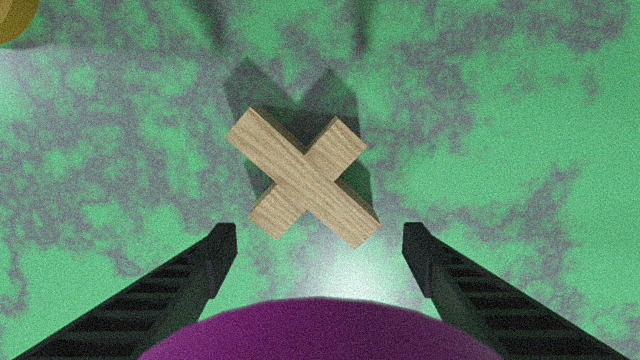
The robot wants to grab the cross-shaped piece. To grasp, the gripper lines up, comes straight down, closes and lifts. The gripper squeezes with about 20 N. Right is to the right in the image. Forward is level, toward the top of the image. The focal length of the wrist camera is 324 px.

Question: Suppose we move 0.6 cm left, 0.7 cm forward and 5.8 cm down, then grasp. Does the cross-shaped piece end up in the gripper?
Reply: No

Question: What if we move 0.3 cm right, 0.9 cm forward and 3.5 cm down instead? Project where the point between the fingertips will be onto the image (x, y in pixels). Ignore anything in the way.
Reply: [324, 194]

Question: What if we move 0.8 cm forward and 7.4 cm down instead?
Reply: [319, 177]
